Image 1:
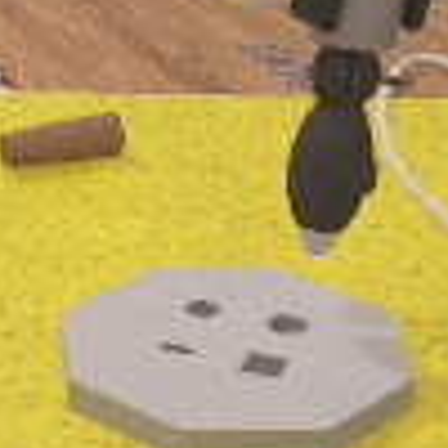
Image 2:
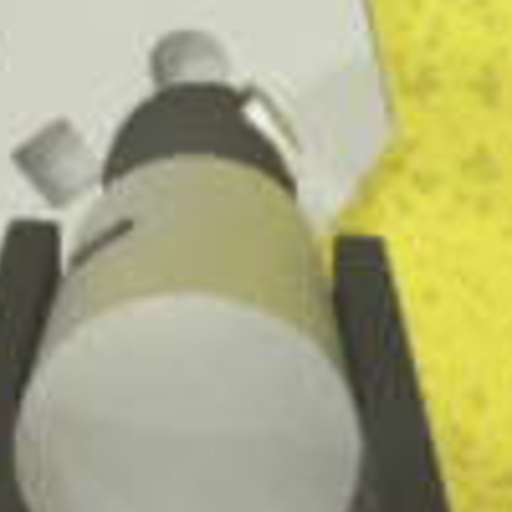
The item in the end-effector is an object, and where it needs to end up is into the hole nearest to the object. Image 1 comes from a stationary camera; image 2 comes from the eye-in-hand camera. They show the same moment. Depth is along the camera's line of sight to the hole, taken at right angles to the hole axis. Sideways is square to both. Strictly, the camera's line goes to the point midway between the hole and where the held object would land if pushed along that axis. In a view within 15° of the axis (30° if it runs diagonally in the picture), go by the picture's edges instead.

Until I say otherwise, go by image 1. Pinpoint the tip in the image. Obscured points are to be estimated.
(315, 253)

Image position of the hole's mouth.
(288, 324)

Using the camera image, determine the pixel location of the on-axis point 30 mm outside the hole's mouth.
(298, 220)

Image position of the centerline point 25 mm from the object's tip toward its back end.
(331, 158)

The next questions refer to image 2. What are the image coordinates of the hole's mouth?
(188, 70)

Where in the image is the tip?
(202, 133)

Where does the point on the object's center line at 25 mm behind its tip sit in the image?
(199, 188)

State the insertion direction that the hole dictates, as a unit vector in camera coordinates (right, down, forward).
[0.13, -0.46, 0.88]

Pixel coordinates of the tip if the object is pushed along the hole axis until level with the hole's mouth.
(226, 85)

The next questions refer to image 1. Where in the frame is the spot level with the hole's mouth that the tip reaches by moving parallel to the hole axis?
(308, 322)

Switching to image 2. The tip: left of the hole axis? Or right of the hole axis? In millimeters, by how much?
right, 5.5 mm

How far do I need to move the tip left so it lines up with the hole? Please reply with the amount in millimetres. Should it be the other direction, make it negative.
5.5

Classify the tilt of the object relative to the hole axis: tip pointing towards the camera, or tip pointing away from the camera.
away

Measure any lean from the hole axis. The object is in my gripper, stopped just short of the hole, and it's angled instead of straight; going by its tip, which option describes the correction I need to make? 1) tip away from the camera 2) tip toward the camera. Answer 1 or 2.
2

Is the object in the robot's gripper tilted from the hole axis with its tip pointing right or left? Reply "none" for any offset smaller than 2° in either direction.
left

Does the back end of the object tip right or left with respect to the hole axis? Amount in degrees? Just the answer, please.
right, 5°

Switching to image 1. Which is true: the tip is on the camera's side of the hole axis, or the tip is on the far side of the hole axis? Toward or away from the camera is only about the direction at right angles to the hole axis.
far side
